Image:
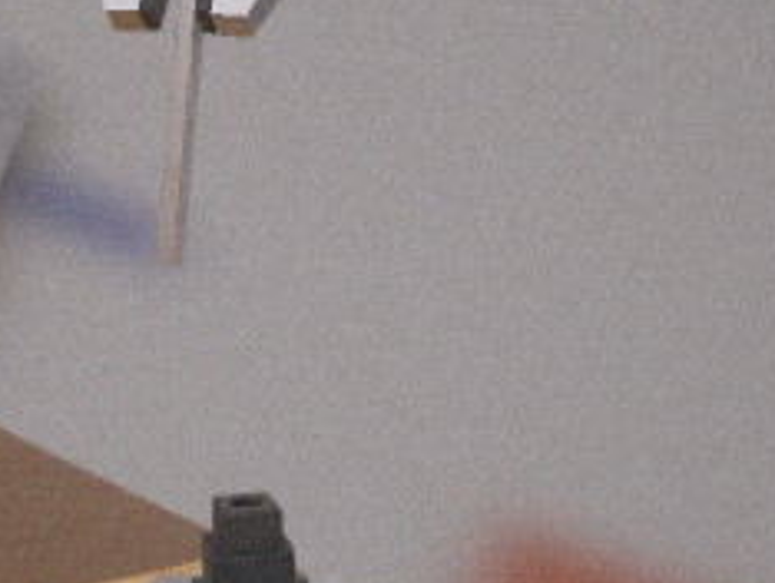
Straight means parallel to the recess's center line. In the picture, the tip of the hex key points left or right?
left
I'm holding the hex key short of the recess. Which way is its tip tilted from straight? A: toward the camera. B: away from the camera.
B
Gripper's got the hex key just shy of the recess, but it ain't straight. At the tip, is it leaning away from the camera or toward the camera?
Away
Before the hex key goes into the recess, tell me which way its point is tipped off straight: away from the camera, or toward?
Away
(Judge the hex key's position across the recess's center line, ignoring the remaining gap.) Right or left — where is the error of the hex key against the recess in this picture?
Left
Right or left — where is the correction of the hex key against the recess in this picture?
Right
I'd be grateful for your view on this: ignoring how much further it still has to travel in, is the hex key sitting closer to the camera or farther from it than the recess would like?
farther
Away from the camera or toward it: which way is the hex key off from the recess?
away
